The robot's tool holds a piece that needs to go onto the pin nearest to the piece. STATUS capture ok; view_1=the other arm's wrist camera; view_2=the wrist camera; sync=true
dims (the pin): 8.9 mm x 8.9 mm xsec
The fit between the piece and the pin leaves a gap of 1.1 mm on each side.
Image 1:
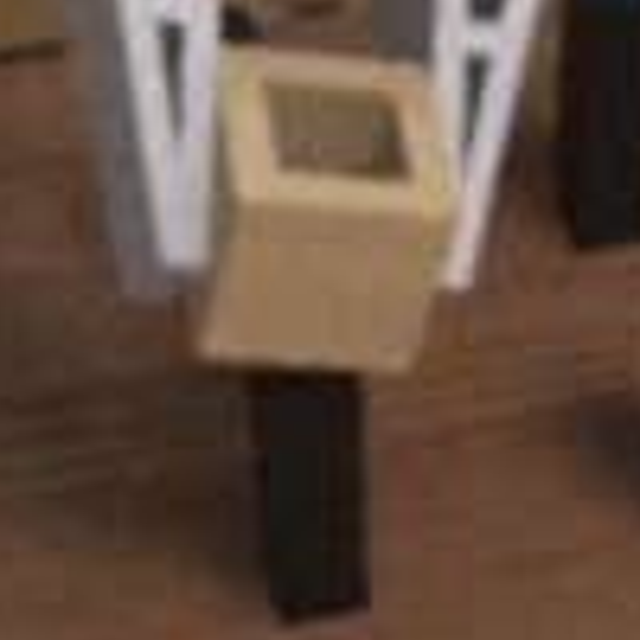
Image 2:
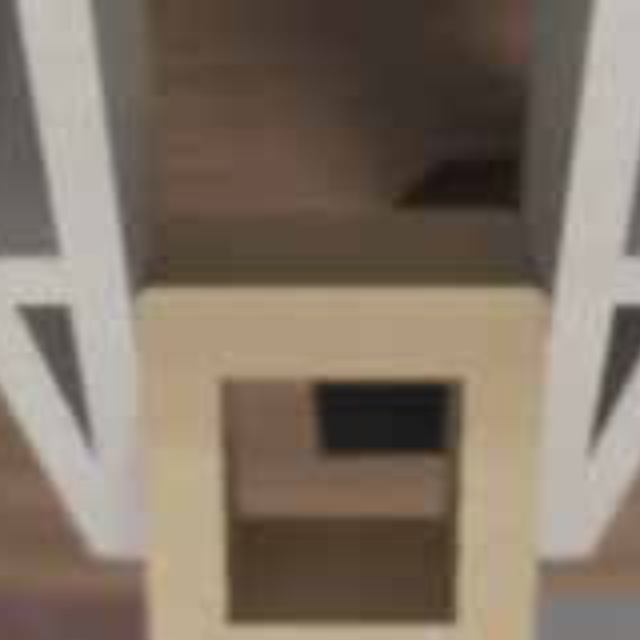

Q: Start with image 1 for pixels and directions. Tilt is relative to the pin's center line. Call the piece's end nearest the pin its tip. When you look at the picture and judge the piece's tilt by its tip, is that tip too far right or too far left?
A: The tip is too far left.

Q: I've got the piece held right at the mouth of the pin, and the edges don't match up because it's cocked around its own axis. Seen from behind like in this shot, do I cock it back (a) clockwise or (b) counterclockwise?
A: b

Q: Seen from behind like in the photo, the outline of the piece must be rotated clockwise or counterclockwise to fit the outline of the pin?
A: counterclockwise

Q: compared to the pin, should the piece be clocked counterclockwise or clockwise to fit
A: counterclockwise

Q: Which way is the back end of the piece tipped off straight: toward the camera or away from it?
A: The back end is tipped away from the camera.

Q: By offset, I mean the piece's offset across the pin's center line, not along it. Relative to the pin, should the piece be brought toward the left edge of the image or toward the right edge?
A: It should be brought toward the right edge.

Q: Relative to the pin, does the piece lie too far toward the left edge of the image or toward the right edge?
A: It lies too far toward the left edge.
